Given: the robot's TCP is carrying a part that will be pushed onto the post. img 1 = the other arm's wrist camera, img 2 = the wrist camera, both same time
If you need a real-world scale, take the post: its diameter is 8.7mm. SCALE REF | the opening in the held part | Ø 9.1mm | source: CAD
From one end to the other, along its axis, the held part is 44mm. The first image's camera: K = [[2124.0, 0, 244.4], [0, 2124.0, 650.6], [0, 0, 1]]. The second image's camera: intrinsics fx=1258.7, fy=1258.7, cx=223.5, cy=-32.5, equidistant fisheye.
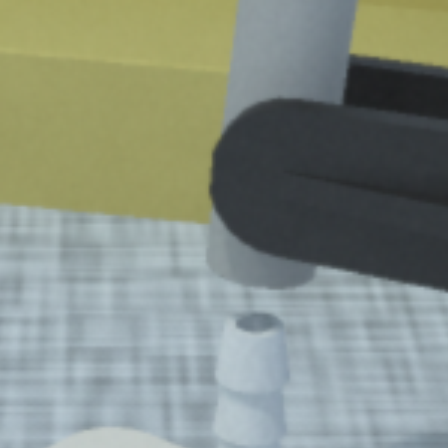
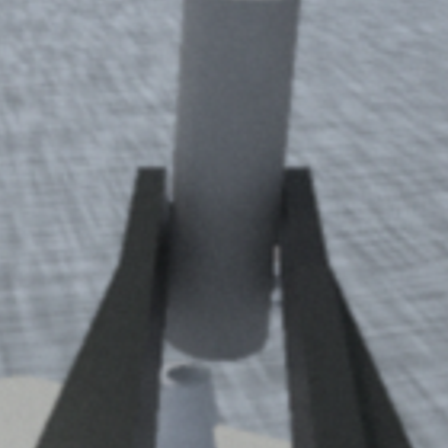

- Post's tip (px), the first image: (254, 324)
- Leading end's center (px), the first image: (259, 268)
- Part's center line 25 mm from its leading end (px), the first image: (290, 53)
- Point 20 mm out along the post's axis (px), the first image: (261, 158)
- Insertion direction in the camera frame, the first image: [-0.04, 0.83, 0.56]
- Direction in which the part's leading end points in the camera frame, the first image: [-0.13, 0.85, 0.52]
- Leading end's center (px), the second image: (215, 335)
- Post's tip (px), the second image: (183, 373)
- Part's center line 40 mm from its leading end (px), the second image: (240, 19)
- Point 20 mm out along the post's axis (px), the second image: (182, 223)
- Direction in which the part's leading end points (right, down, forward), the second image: [-0.07, 0.96, 0.26]
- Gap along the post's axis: 5 mm
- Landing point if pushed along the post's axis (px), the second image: (215, 372)
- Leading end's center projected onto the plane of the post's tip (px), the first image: (257, 310)
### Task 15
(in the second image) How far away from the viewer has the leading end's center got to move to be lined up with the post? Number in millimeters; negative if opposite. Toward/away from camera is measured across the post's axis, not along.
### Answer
0
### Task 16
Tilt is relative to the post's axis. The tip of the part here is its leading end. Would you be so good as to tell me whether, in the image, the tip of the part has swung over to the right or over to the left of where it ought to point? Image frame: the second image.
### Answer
It has swung 4° over to the left.
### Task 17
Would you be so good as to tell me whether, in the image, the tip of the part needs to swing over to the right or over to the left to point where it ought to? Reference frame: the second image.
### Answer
It needs to swing 4° over to the right.
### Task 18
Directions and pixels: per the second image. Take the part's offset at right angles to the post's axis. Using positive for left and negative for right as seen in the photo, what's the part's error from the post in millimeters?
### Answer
-4 mm
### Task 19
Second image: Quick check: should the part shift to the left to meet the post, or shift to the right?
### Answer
It should shift to the left.
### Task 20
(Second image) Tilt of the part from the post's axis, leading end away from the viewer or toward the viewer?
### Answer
Away
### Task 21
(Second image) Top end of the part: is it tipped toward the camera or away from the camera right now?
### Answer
toward
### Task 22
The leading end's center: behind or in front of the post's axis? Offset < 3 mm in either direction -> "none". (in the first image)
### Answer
Behind
